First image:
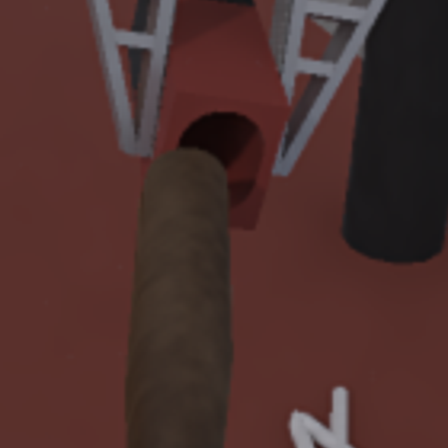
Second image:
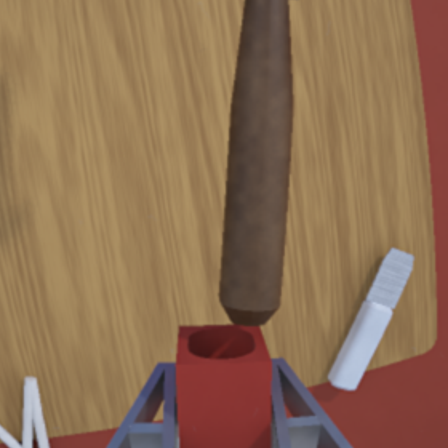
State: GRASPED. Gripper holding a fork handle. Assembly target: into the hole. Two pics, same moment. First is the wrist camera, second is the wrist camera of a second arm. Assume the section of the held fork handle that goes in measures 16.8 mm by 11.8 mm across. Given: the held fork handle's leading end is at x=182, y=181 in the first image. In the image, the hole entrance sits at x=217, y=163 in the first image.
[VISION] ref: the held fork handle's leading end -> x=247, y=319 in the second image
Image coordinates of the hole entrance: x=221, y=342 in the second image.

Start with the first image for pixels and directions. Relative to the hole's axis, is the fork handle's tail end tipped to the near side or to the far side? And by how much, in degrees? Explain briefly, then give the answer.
If it were straight, the fork handle would be seen about 33° from end-on
It's seen about 34° from end-on
Its tail end leans 34 - 33 = 1° to the far side, so its leading end points to the near side
Answer: Far side, 1 deg
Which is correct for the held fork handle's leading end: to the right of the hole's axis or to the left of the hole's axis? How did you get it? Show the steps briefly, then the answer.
Leading end at x=182, y=181, hole at x=217, y=163
Gap along the axis ≈ 4.2 mm
Pushed straight in, it lands at x=180, y=166
Its miss has a component of 36.7 px left
Scale that way ≈ 6.67 px/mm
Offset = 36.7 / 6.67 = 5.5 mm
Answer: Left
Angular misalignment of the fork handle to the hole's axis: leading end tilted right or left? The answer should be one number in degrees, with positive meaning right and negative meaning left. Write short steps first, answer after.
Leading end at x=182, y=181
50 mm back along its center line: x=176, y=425
If it were straight, that would be at x=220, y=417
The difference has a component of 44.5 px left
At about 8.85 px/mm, that's 44.5 / 8.85 = 5.0 mm
Its tail end leans asin(5.0 / 50) = 6° that way, so its leading end points right
Answer: +6
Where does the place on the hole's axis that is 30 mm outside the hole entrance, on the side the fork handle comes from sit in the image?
x=242, y=285
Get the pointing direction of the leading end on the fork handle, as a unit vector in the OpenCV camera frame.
[0.07, -0.48, 0.88]
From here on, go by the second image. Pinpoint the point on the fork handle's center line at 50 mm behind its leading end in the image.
x=263, y=66
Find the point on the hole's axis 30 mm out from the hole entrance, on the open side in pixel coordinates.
x=217, y=192
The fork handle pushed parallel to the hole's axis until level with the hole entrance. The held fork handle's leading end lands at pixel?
x=247, y=338
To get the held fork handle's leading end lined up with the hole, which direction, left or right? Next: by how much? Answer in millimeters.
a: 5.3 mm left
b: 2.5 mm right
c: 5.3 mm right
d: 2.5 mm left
a
